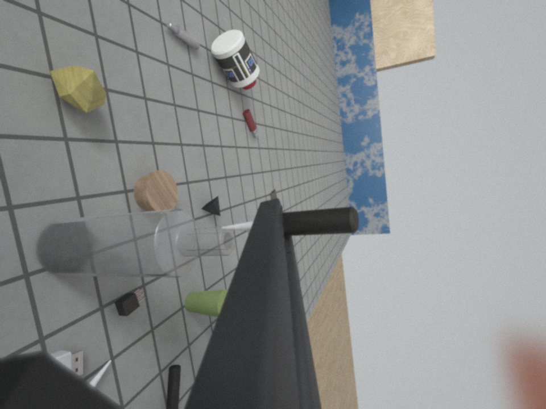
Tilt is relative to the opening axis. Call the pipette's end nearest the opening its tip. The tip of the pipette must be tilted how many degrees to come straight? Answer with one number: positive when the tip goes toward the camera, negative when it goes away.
+7°
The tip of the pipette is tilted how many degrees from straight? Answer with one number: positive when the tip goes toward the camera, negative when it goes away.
-7°
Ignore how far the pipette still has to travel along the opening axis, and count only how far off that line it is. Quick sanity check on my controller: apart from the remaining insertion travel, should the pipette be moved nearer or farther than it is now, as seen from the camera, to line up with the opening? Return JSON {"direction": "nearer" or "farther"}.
{"direction": "farther"}
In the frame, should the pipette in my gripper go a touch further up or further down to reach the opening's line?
down
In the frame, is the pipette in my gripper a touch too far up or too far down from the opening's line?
up
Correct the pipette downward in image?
Yes
